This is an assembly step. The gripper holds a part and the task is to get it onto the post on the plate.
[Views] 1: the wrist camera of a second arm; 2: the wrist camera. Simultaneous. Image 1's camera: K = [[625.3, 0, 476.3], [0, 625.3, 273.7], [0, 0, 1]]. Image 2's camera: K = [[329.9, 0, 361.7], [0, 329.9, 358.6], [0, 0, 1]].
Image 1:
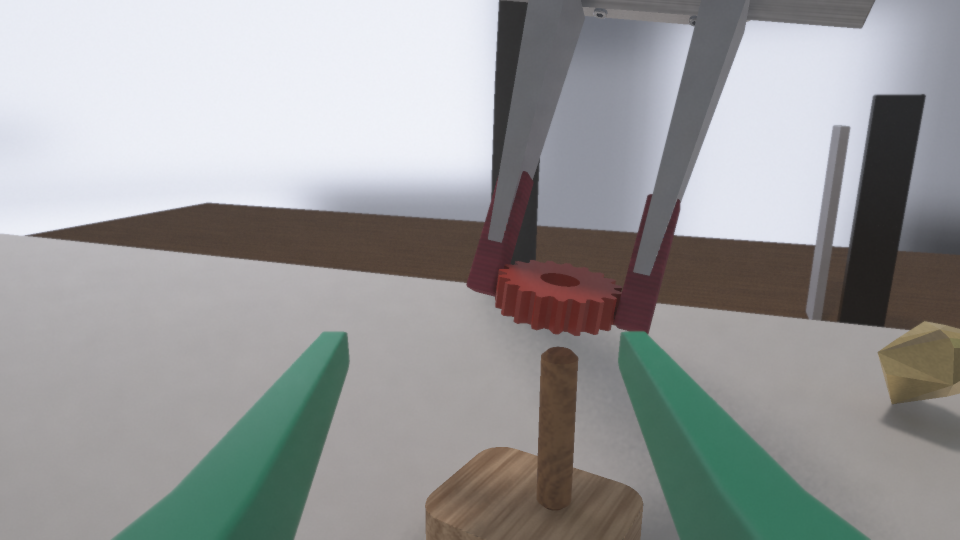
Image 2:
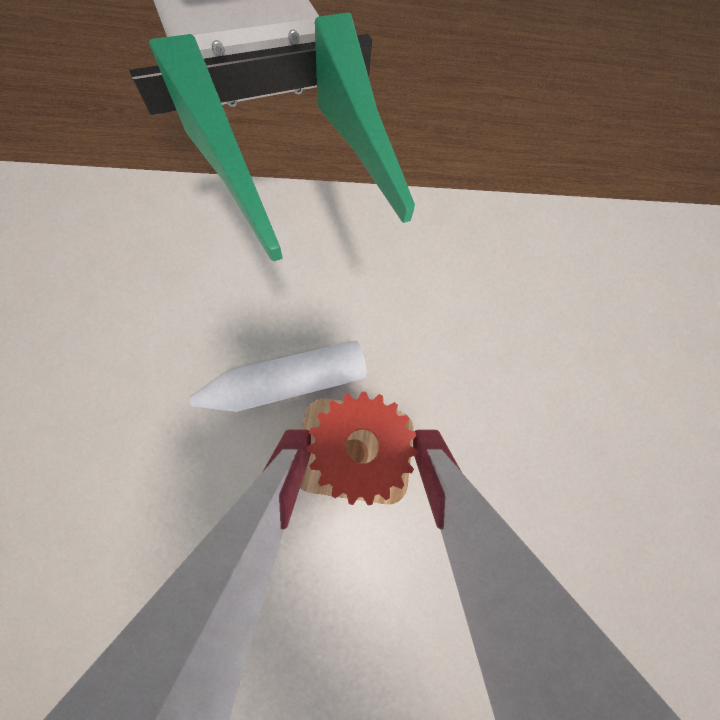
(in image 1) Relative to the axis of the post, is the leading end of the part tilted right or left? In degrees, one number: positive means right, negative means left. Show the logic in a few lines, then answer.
Leading end at [555, 310]
10 mm back along its center line: [560, 279]
If it were straight, that would be at [556, 278]
The difference has a component of 3.9 px right
At about 3.31 px/mm, that's 3.9 / 3.31 = 1.2 mm
Its tail end leans asin(1.2 / 10) = 7° that way, so its leading end points left
Answer: -7

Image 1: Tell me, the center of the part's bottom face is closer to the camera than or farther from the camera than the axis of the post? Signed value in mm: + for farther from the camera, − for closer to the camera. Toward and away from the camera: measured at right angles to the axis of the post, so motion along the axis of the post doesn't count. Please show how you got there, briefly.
Leading end at [555, 310], post at [559, 351]
Gap along the axis ≈ 14.5 mm
Pushed straight on, it lands at [553, 354]
Its miss has a component of 3.1 px closer to the camera
Scale that way ≈ 1.18 px/mm
Offset = 3.1 / 1.18 = 2.6 mm
Answer: -2.6

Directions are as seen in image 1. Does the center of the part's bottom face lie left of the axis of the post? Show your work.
Leading end at [555, 310], post at [559, 351]
Gap along the axis ≈ 14.5 mm
Pushed straight on, it lands at [553, 354]
Its miss has a component of 6.2 px left
Scale that way ≈ 3.18 px/mm
Offset = 6.2 / 3.18 = 1.9 mm
Answer: yes

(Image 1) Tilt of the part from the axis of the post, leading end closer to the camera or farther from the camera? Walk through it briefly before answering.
Leading end at [555, 310]
10 mm back along its center line: [560, 279]
If it were straight, that would be at [556, 278]
The difference has a component of 0.4 px closer to the camera
At about 0.85 px/mm, that's 0.4 / 0.85 = 0.5 mm
Its tail end leans asin(0.5 / 10) = 3° that way, so its leading end points farther from the camera
Answer: farther

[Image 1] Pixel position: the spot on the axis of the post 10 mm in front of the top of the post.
[560, 321]

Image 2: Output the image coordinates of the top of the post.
[354, 454]

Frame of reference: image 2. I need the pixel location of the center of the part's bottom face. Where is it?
[362, 446]

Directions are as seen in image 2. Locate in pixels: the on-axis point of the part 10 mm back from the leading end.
[362, 446]

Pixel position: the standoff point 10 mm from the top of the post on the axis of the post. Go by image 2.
[357, 454]

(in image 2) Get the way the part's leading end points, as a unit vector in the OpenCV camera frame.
[0.00, 0.27, 0.96]

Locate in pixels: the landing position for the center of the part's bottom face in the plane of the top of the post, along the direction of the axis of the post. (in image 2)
[357, 446]

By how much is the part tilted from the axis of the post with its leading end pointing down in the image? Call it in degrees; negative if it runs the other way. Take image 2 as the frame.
1
